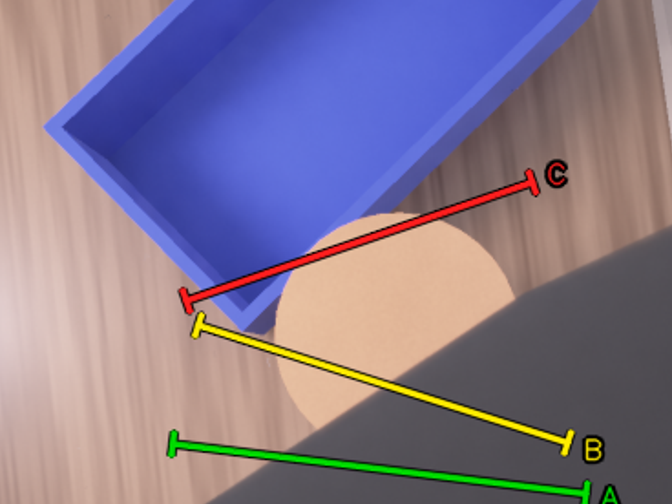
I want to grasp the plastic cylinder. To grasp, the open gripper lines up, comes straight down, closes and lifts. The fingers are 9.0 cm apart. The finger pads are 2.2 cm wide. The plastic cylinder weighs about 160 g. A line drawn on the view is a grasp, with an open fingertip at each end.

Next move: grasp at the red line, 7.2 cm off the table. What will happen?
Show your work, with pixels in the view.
Open fingertips: [186, 300] and [532, 182]
Way in: clear.
The fingers overlap it by 4.5 cm from their tips.
They meet a corner or a slope.
That's too steep for friction to hold.
Answer: It slips out as the fingers close.
